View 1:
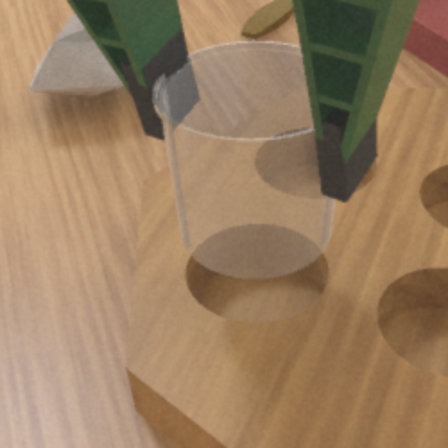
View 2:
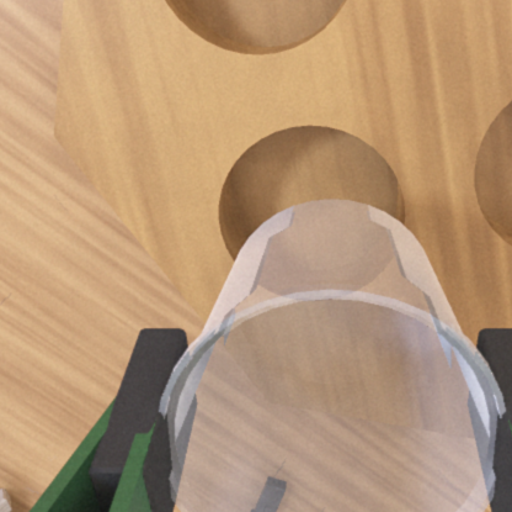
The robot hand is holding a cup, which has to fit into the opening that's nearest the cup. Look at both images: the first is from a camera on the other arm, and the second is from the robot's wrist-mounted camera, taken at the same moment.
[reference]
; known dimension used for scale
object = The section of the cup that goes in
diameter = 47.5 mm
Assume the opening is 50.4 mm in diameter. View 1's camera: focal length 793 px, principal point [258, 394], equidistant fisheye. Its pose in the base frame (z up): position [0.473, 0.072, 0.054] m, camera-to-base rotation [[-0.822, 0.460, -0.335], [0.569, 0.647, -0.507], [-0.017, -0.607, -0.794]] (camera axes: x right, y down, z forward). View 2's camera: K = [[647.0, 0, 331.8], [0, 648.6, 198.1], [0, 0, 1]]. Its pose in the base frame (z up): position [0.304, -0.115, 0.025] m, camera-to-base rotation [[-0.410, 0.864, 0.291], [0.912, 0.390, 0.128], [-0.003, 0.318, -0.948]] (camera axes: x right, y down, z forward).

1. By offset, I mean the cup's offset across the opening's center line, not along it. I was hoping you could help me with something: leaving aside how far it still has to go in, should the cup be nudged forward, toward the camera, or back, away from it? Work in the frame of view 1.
back
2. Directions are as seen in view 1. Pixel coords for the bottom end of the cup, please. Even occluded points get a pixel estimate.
[256, 226]
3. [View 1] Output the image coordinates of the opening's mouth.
[257, 270]
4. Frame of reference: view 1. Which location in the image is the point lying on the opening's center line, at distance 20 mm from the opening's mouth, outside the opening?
[255, 226]
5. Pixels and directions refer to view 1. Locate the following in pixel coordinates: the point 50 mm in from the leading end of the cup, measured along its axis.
[253, 90]
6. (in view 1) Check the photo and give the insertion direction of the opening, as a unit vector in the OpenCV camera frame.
[0.02, 0.61, 0.79]
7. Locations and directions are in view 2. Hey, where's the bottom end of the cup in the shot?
[332, 296]
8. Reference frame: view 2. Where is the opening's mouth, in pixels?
[311, 217]
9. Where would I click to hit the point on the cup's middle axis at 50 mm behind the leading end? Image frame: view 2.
[332, 442]
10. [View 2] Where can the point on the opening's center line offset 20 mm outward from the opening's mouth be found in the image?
[309, 246]
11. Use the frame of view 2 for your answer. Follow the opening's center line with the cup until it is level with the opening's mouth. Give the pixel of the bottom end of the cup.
[332, 247]
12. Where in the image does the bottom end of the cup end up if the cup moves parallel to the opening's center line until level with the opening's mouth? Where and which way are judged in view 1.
[257, 291]
